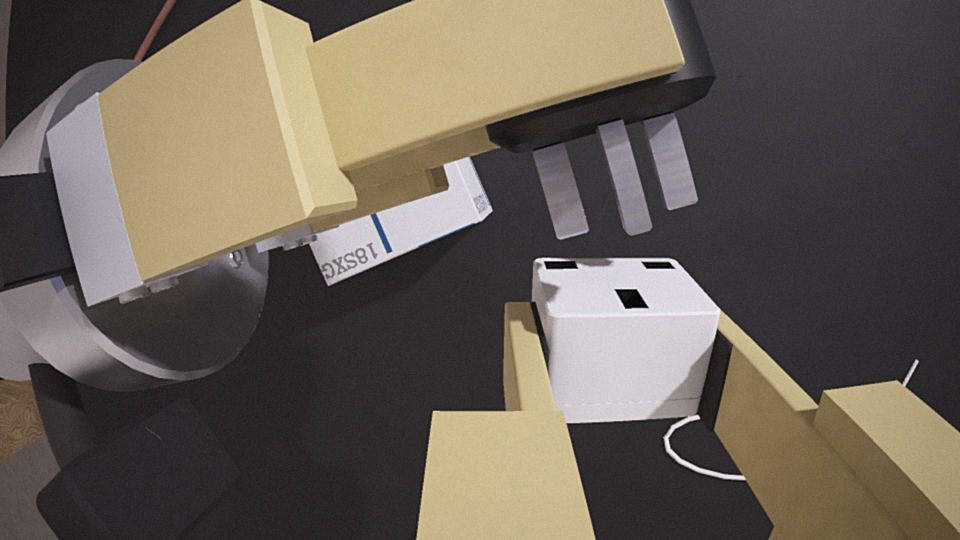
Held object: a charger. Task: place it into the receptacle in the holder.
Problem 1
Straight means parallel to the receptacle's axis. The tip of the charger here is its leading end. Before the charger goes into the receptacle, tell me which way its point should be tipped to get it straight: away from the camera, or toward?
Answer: Away
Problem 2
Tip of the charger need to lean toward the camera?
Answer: No
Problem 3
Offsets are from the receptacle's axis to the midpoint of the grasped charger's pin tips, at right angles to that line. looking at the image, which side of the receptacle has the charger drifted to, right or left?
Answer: right
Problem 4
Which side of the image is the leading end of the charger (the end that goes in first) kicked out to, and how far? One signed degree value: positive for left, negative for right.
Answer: -20°
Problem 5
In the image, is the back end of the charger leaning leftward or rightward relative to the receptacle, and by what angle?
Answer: Leftward, 20°
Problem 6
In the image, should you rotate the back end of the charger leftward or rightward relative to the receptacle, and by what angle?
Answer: Rightward, 20°
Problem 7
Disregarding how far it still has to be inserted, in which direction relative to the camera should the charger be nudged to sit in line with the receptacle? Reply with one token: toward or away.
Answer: away
